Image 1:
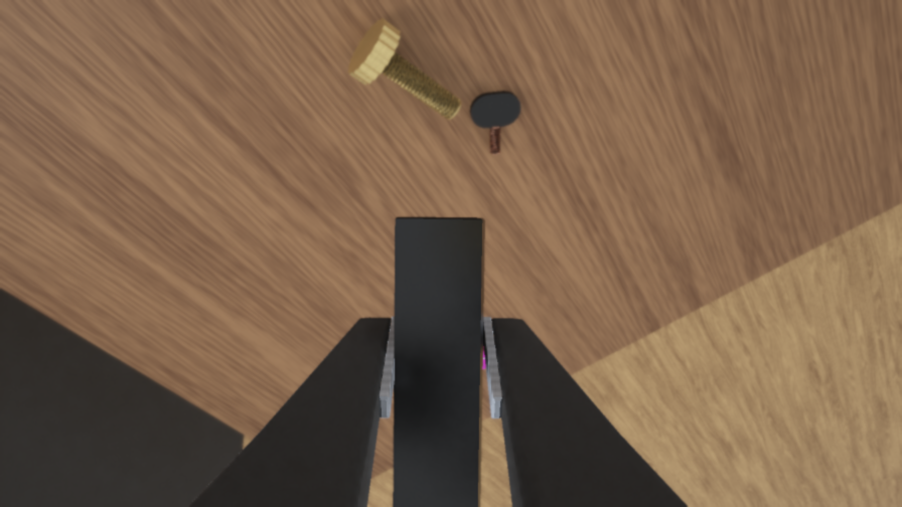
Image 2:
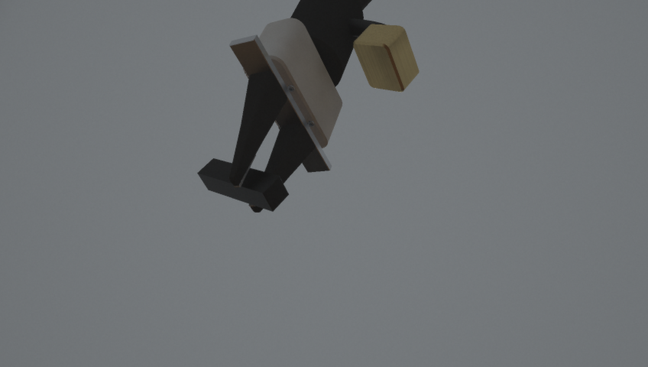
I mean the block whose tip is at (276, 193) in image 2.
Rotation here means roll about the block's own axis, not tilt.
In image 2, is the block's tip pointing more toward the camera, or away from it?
Toward

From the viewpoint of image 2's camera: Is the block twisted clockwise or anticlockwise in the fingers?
Clockwise
